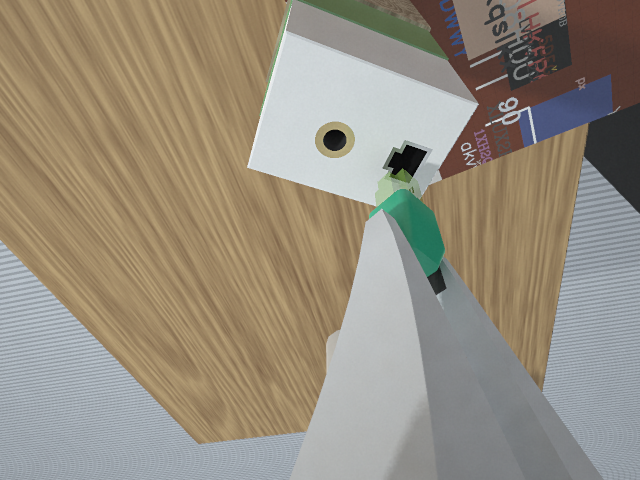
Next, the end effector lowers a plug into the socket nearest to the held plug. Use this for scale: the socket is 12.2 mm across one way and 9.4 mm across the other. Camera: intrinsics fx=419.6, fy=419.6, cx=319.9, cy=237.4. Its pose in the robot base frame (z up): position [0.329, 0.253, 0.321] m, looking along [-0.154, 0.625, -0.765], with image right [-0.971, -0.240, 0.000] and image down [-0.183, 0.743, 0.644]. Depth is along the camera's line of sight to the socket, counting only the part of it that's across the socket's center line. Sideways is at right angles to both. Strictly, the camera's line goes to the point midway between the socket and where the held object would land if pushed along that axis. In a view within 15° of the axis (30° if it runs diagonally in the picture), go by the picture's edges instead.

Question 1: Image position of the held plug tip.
[395, 186]
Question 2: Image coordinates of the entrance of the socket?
[407, 164]
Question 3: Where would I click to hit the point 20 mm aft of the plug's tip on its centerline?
[403, 226]
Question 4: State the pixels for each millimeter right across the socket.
3.3
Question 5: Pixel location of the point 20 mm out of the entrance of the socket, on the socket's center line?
[419, 201]
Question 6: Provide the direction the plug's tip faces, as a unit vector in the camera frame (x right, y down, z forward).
[0.04, -0.62, 0.78]
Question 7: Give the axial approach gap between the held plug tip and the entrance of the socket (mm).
7.5 mm
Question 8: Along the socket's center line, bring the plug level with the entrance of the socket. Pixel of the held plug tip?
[392, 173]
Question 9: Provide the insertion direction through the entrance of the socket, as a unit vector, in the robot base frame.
[0.00, 0.00, -1.00]
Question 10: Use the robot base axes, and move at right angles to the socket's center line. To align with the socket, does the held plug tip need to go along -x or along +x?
-x
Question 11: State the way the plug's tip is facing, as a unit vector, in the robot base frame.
[-0.04, 0.02, -1.00]
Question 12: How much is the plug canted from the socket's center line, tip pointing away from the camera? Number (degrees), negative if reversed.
2.1
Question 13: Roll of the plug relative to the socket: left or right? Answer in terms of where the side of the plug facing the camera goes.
Right
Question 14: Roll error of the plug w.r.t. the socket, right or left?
Right
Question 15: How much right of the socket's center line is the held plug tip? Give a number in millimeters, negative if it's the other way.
-5.3
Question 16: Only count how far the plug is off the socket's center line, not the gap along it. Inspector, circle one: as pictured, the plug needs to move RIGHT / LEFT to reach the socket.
Right
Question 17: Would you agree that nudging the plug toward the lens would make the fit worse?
No
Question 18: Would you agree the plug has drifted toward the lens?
No
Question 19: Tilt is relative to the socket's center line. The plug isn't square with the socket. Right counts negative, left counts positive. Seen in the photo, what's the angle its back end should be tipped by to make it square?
-1.6°
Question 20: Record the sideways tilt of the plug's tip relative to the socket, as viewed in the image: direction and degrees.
Right, 1.6°
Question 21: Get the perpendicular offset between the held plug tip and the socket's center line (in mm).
5.5 mm
